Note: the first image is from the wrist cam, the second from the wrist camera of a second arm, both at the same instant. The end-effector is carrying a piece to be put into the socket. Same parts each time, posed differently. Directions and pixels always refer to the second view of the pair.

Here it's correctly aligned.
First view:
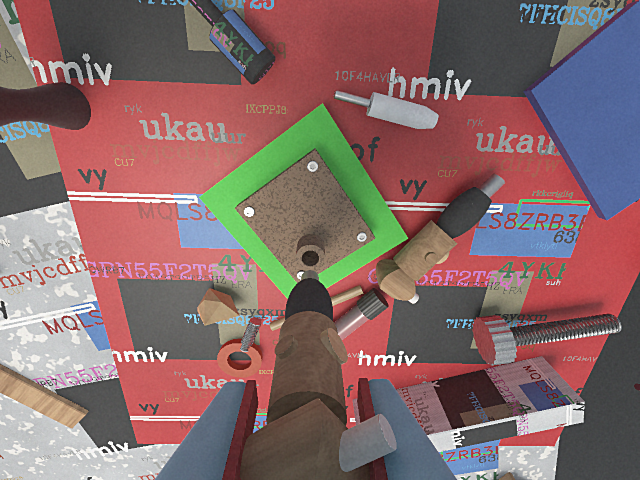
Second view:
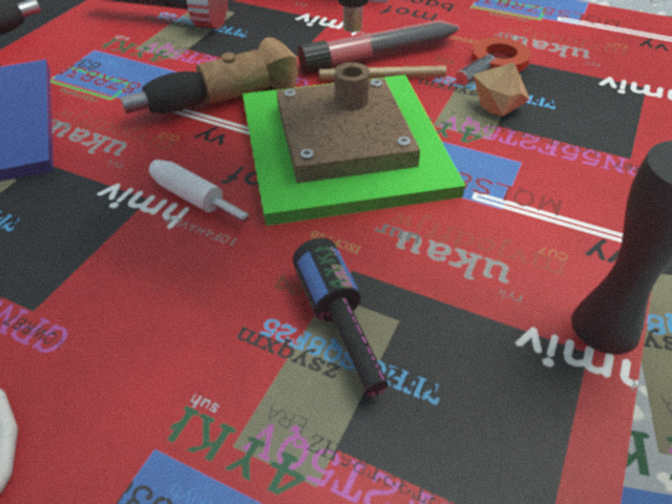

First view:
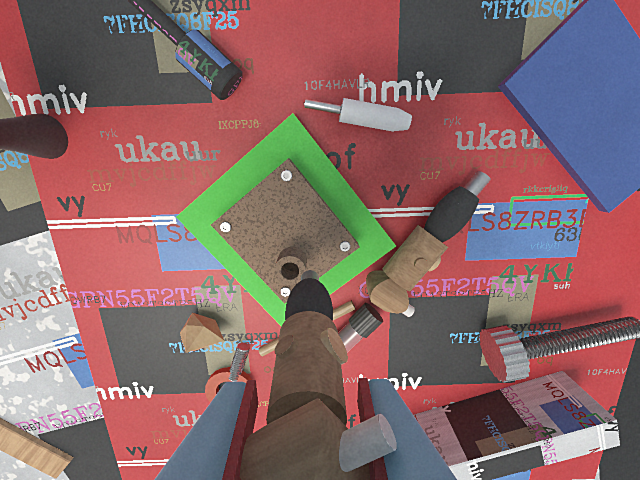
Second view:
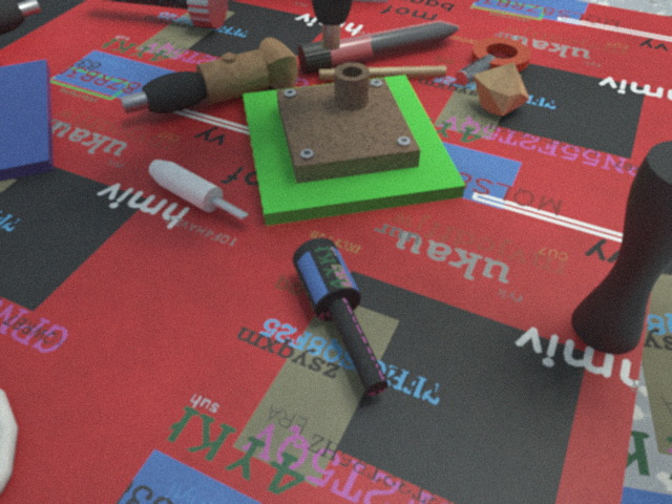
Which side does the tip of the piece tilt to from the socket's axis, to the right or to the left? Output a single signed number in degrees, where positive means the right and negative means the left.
-2
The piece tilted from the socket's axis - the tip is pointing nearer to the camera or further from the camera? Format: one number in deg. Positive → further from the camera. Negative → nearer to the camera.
-6
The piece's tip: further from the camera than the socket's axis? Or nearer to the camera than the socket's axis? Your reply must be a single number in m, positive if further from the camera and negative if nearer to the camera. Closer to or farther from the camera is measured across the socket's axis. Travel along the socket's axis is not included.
0.0037
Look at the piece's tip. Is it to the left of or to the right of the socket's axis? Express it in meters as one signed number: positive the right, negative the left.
-0.0089

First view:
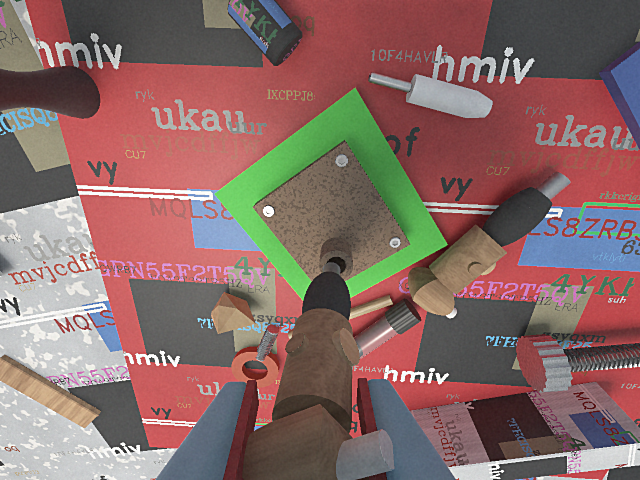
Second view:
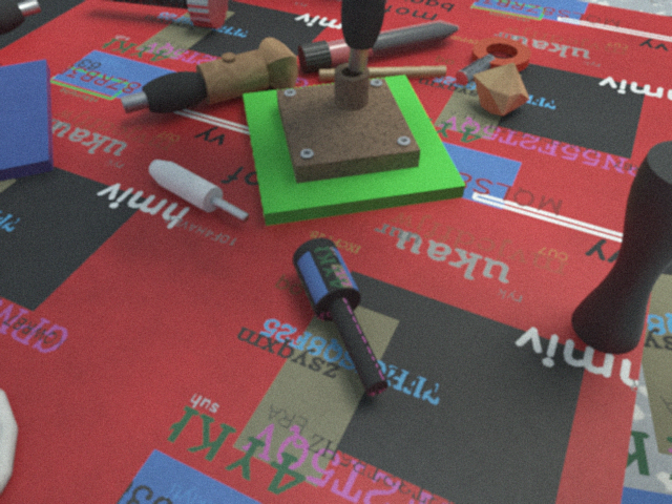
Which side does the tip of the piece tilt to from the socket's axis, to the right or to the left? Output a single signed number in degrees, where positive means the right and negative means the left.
-4
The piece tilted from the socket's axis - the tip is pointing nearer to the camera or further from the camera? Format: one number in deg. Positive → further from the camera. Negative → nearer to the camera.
-2
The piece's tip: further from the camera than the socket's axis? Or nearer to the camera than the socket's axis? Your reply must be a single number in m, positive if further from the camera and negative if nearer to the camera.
0.0001
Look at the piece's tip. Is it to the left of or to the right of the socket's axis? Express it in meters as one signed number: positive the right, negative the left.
0.0022

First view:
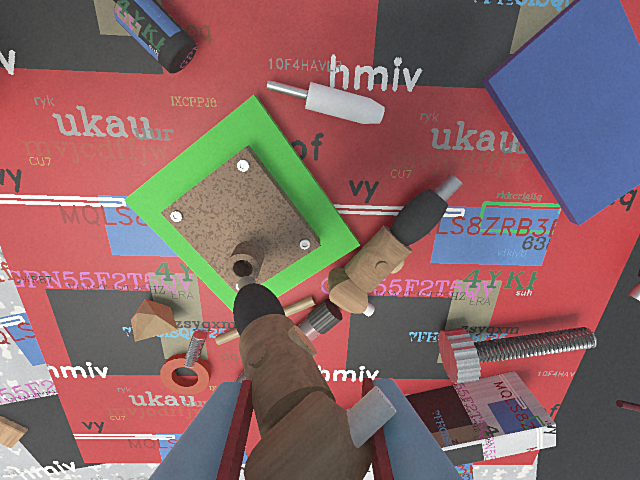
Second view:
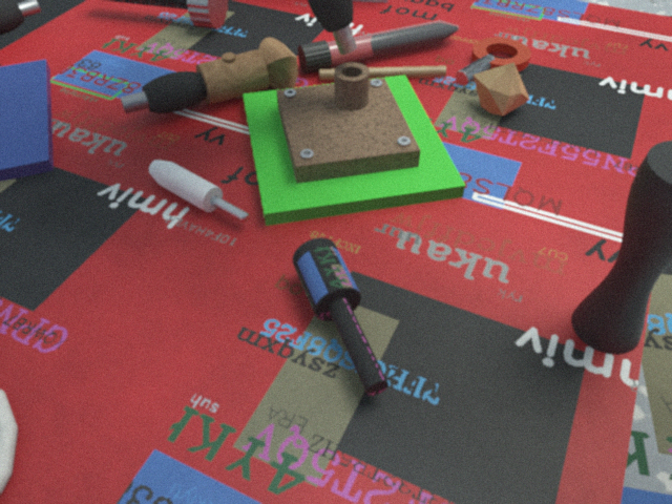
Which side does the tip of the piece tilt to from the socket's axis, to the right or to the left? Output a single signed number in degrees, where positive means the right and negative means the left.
20
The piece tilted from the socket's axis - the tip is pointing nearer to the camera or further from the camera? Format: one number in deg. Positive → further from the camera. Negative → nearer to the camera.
-8
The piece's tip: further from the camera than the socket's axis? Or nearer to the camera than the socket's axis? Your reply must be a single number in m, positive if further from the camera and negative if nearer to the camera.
0.0039
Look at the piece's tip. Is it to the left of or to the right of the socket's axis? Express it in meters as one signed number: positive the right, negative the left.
-0.0016

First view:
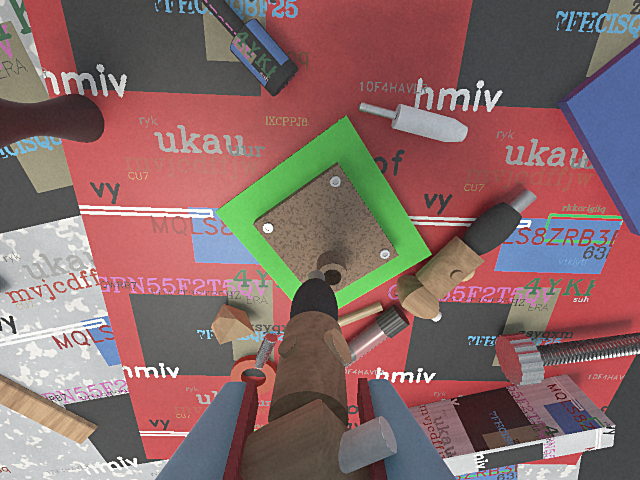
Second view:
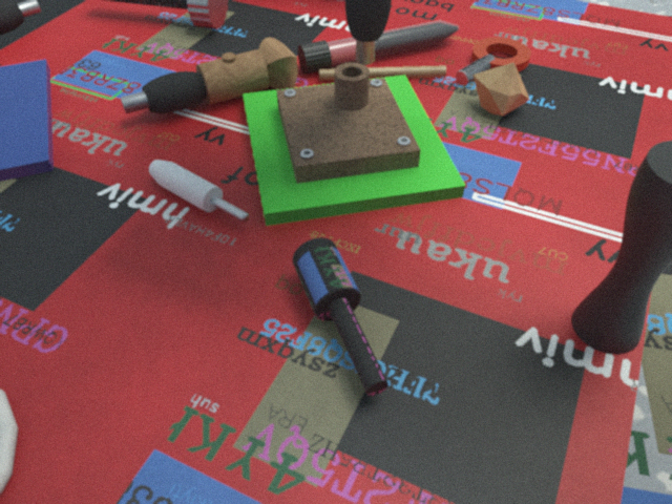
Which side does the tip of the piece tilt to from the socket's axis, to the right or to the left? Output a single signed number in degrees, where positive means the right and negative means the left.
-1
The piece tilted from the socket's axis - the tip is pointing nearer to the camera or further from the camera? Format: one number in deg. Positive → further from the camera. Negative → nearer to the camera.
1
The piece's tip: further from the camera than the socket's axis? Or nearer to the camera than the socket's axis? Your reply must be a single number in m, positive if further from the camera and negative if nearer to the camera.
-0.0077
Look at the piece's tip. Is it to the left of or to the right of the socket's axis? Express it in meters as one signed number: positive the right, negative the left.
0.0051

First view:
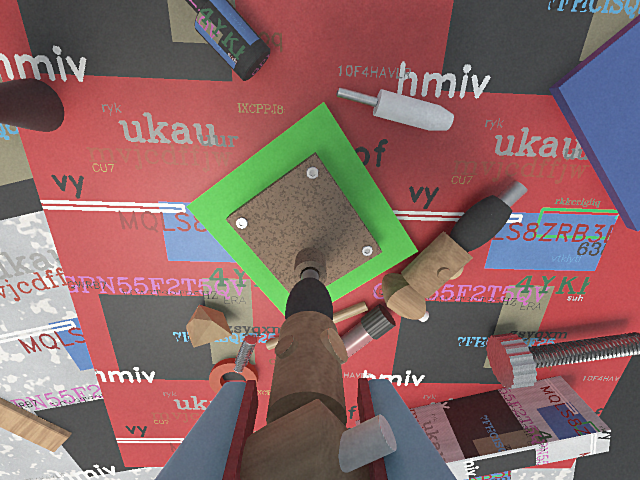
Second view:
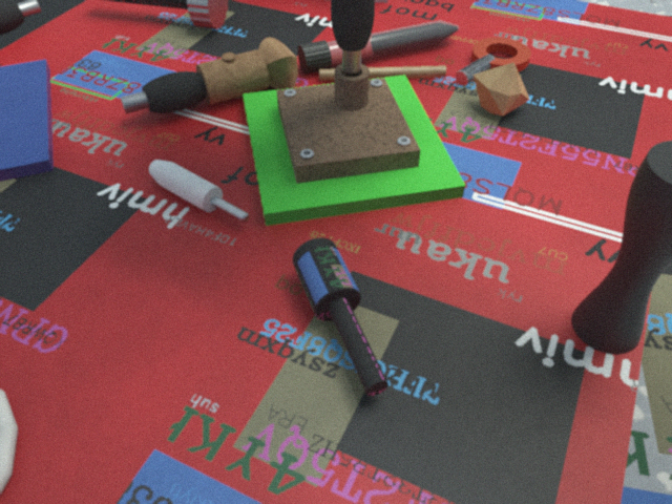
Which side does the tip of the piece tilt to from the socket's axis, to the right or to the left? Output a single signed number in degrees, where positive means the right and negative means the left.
0
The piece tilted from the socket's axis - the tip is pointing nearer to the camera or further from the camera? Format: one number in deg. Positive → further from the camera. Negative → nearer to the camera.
0
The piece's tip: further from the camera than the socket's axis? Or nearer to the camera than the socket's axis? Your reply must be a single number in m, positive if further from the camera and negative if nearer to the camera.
-0.0004
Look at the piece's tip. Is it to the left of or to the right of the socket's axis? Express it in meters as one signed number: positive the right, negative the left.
-0.0001
